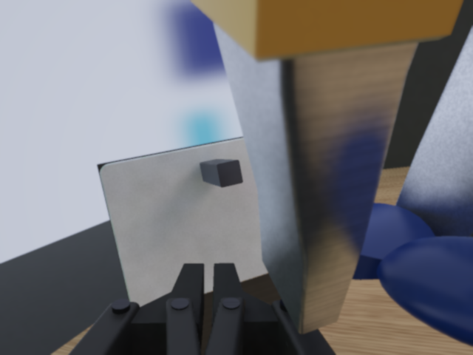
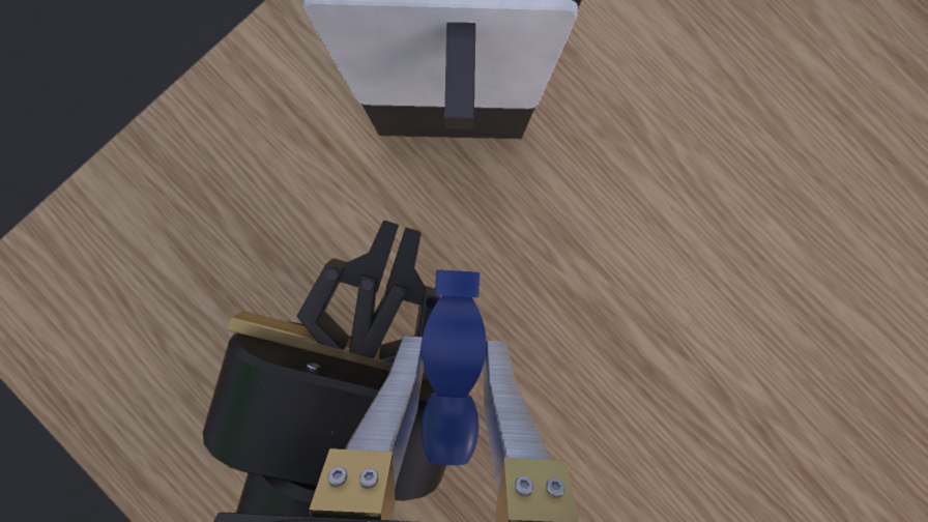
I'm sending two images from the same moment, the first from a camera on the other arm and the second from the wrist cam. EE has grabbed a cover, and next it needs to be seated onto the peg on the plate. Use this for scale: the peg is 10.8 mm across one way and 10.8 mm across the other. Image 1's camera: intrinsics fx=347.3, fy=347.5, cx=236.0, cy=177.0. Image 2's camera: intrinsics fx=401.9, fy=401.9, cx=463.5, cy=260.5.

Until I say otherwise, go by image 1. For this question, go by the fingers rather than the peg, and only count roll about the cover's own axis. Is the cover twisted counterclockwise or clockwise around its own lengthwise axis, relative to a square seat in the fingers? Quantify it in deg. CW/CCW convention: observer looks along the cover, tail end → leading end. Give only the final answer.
Counterclockwise, 2°
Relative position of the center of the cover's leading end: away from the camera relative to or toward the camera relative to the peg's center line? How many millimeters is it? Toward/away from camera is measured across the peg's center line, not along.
Away, 5.1 mm
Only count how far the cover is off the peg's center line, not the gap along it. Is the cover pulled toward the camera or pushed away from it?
pushed
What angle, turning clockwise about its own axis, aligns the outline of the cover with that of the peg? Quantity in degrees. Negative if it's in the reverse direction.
2
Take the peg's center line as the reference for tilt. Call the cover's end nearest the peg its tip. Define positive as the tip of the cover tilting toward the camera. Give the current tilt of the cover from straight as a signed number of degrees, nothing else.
-2
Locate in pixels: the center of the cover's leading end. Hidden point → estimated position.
(292, 214)
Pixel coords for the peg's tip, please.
(230, 173)
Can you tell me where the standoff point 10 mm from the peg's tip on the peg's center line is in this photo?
(237, 174)
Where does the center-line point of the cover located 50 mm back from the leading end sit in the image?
(425, 263)
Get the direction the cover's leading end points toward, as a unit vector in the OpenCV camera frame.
[-0.28, -0.06, 0.96]
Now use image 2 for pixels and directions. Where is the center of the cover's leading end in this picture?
(458, 271)
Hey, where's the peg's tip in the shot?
(459, 123)
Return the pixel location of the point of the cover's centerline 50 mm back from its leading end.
(451, 401)
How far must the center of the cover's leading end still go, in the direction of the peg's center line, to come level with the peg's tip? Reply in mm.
55.1 mm
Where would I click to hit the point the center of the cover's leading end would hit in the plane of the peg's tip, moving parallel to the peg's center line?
(461, 133)
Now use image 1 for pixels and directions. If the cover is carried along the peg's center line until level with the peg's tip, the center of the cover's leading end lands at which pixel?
(235, 194)
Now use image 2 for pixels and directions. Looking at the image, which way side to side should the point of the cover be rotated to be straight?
Left
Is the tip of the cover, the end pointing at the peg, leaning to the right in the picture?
Yes
